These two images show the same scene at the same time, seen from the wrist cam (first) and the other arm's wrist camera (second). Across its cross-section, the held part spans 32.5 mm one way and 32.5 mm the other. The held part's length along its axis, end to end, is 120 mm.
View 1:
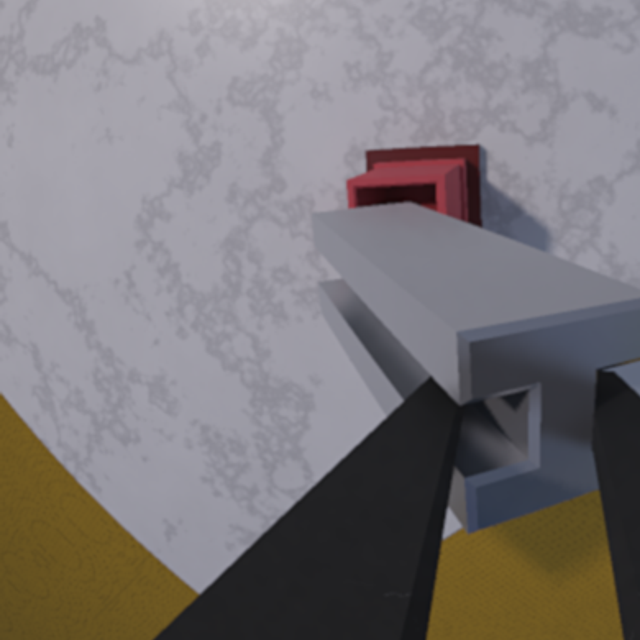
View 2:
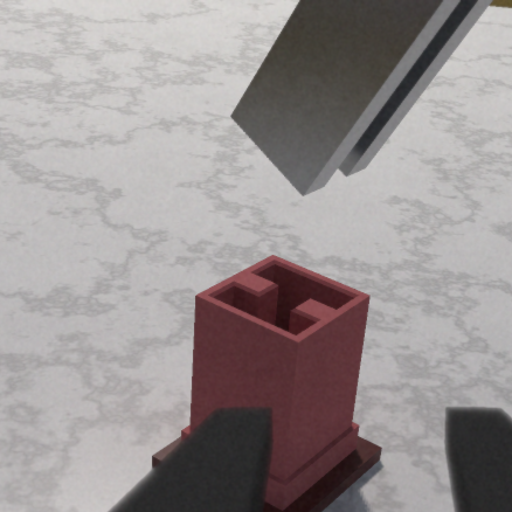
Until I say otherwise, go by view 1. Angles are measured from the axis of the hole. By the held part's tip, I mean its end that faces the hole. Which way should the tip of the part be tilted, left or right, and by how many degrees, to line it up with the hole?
Right, 29.0 degrees
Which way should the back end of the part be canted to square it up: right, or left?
It should be canted left.
